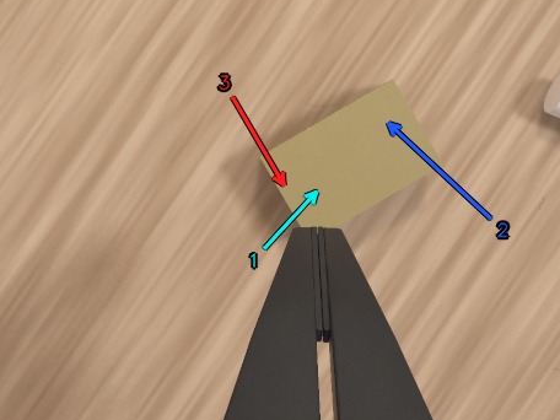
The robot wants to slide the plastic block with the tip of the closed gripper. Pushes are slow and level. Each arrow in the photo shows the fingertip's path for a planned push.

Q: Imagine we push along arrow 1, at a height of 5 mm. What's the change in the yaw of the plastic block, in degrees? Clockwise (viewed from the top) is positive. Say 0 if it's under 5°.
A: 0
